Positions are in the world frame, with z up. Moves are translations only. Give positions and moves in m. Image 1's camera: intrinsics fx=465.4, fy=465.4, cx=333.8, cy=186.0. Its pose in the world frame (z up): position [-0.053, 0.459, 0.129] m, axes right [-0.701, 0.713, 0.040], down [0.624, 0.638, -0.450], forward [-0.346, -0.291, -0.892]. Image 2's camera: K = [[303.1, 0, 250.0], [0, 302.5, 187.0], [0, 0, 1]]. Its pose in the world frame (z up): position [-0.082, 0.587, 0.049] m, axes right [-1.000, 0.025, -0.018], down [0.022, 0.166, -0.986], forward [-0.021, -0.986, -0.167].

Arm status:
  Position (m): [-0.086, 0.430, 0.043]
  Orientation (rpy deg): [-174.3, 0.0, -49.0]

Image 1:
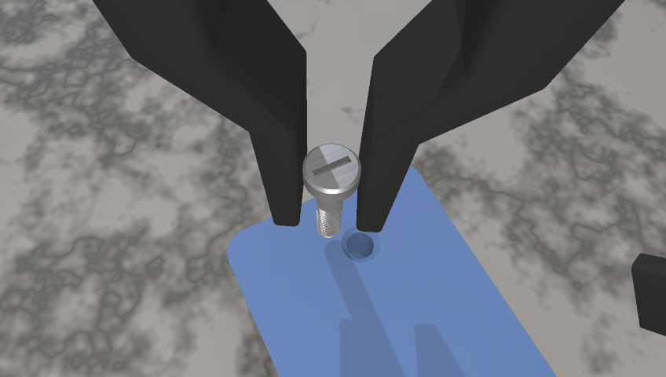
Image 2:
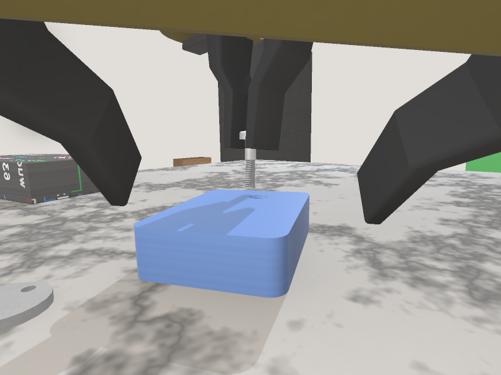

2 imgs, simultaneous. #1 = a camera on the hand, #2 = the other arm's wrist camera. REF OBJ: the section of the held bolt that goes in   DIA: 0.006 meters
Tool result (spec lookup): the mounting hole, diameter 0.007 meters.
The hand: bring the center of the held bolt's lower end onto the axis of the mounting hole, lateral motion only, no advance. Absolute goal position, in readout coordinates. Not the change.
[-0.090, 0.438, 0.043]
